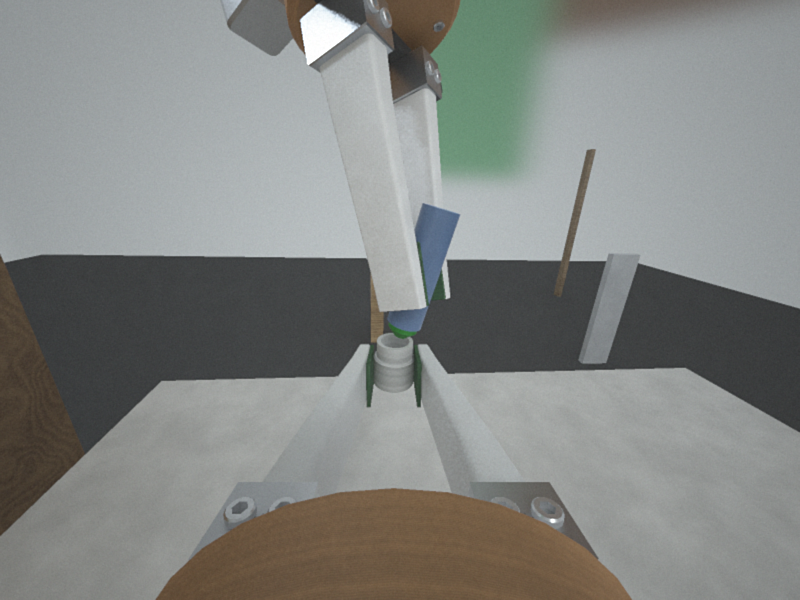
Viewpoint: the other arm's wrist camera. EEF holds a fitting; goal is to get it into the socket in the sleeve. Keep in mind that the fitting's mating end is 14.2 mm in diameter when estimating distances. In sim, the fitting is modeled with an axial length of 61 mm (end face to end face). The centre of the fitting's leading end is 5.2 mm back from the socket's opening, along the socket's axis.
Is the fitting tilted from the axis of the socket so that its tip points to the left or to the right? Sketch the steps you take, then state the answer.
Tip at (400, 335)
50 mm back along its center line: (432, 235)
If it were straight, that would be at (405, 230)
The difference has a component of 27.5 px to the right
At about 2.34 px/mm, that's 27.5 / 2.34 = 11.8 mm
Its tail end leans asin(11.8 / 50) = 14° that way, so its tip points to the left
Answer: left
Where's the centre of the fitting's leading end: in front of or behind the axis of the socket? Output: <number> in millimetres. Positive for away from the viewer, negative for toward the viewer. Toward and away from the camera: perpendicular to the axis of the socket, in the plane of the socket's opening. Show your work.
Tip at (400, 335), socket at (395, 340)
Gap along the axis ≈ 5.2 mm
Pushed straight in, it lands at (399, 344)
Its miss has a component of 3.7 px toward the viewer
Scale that way ≈ 0.96 px/mm
Offset = 3.7 / 0.96 = 3.9 mm
Answer: -3.9
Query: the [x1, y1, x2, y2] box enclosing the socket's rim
[380, 334, 409, 348]
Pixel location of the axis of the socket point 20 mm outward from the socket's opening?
(396, 303)
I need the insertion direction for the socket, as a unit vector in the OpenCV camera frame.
[-0.04, 0.94, 0.35]
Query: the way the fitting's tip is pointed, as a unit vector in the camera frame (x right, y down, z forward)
[-0.27, 0.90, 0.34]
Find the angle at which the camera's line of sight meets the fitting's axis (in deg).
64 degrees
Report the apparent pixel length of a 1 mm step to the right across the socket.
2.0
